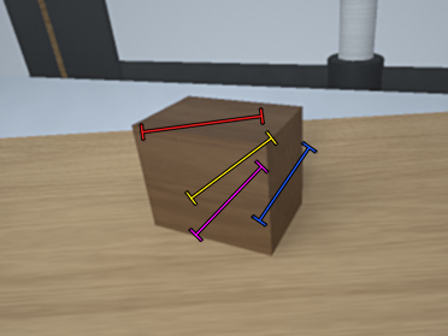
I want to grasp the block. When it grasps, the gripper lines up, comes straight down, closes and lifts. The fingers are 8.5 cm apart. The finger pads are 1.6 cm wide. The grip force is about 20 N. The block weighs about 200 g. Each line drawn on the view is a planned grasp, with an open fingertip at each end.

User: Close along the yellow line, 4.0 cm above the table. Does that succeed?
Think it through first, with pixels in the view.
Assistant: Open fingertips: (191, 198) and (271, 138)
Way in: clear.
The fingers overlap it by 3.1 cm from their tips.
Width at the pads: 5.8 cm
Once gripped, the pads press on it about 5° from head-on.
Weight: about 200 g
Center of mass: (225, 168), 0.9 cm horizontally from the middle of where it's gripped
The pads can hold that.
Answer: Yes
